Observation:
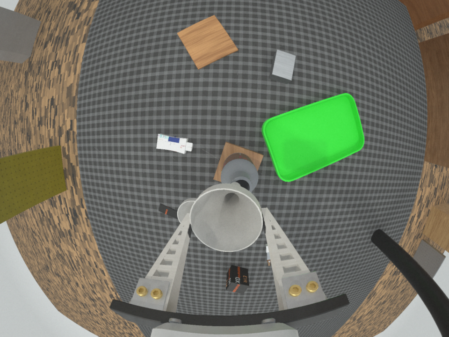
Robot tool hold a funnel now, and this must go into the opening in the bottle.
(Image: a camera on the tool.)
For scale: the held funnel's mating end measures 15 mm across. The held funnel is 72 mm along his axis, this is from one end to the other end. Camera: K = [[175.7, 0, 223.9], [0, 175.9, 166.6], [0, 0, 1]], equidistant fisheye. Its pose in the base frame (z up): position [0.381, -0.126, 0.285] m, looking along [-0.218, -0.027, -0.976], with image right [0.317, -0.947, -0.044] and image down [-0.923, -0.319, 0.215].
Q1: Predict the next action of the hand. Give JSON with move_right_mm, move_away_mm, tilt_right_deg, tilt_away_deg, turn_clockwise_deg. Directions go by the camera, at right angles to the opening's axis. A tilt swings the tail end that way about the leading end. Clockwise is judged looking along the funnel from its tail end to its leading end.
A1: {"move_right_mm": 6.2, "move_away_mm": 1.9, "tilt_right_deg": 6, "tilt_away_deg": 1, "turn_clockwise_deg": 0}

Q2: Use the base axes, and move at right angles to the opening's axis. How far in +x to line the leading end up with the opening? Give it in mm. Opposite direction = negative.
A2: 1

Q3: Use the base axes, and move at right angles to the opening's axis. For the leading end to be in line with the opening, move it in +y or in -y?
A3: -y

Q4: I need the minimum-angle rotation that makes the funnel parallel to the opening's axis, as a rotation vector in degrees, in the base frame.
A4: [6, 2, 0]

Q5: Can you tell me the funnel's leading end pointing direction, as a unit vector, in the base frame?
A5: [0.03, -0.10, -0.99]

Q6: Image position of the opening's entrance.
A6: (241, 187)

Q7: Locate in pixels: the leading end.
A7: (235, 187)

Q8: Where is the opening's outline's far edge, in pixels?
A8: (241, 196)

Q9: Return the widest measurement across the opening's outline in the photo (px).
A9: 17 px

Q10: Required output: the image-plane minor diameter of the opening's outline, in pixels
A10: 16 px

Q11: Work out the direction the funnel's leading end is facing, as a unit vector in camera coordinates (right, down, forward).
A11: [0.15, -0.21, 0.97]

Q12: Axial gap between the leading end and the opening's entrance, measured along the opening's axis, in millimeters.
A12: Can't tell exactly at this size: roughly 0 to 19 mm. A closer look would help.

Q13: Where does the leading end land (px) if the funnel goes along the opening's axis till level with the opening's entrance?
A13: (235, 186)

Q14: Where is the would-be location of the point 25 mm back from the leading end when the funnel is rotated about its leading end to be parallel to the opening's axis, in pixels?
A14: (235, 196)
